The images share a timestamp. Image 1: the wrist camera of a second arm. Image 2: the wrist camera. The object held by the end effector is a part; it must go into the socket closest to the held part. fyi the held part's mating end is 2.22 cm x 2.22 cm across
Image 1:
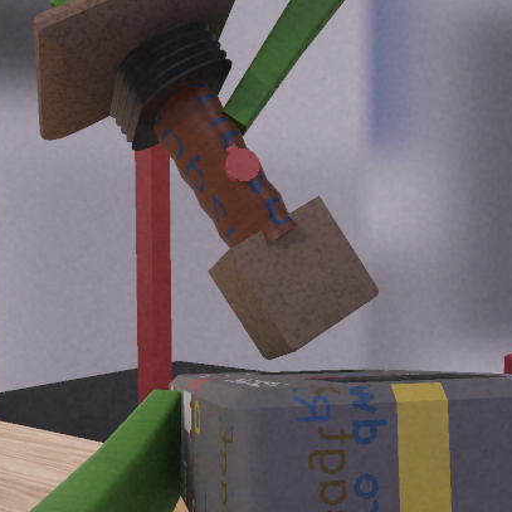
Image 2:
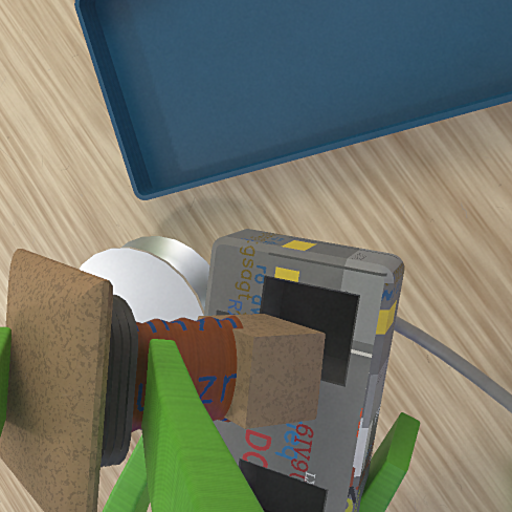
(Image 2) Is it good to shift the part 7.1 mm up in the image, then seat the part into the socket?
Not yet. Tilt the part's rear end 31° right and 5° down in the image, pivoting on its leading end. Turn it 5° clockwise, as seen from its rear end. Then make that move, and push it straight in.
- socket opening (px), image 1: (314, 372)
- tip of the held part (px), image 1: (321, 328)
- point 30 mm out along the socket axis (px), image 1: (311, 236)
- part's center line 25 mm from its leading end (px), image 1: (257, 228)
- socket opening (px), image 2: (303, 329)
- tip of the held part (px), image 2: (291, 363)
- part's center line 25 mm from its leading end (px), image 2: (215, 370)
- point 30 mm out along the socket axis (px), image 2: (271, 359)
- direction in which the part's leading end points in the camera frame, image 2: [0.89, 0.02, 0.45]
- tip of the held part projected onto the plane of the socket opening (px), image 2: (300, 354)
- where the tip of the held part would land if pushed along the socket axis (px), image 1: (322, 372)
